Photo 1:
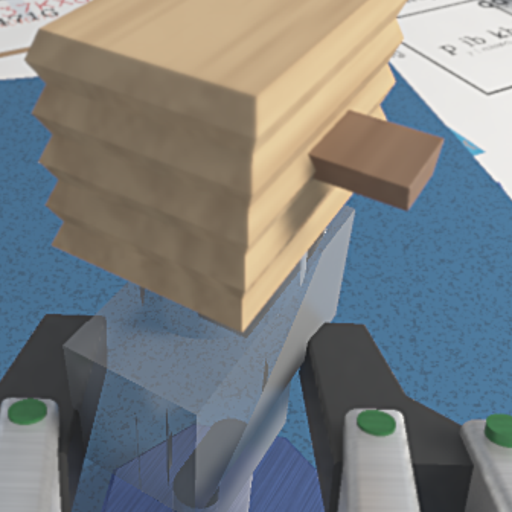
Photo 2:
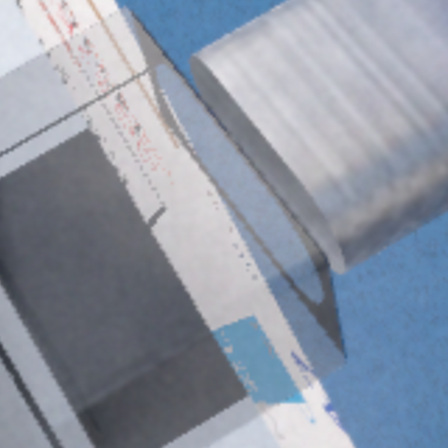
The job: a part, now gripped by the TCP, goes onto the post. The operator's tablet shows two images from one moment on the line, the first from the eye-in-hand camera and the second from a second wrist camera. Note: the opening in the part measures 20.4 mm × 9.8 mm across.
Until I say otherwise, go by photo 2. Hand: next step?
It's lined up and straight, so guide it straight on.
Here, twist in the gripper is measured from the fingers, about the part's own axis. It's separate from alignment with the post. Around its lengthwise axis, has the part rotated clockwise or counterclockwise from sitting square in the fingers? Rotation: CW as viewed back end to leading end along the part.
clockwise
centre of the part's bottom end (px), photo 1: (215, 453)
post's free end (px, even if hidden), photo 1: (215, 461)
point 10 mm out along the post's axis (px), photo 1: (217, 423)
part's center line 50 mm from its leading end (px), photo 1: (227, 210)
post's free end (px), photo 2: (263, 161)
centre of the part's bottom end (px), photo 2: (235, 179)
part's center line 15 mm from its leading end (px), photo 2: (38, 294)
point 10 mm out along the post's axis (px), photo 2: (133, 237)
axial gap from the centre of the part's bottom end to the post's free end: 2 mm
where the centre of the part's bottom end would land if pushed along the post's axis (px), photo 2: (264, 162)
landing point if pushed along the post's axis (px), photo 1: (215, 461)
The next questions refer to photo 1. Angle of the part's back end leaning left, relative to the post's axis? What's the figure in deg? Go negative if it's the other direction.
0
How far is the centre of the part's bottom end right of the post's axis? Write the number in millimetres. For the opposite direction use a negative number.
0
